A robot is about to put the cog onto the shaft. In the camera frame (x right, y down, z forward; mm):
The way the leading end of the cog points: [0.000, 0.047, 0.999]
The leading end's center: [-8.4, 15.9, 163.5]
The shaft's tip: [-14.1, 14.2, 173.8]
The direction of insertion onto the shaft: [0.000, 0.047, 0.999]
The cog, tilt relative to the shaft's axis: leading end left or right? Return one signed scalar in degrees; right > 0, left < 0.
0

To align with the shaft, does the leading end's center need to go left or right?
Left

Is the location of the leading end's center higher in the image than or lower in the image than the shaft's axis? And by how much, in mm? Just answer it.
2 mm lower
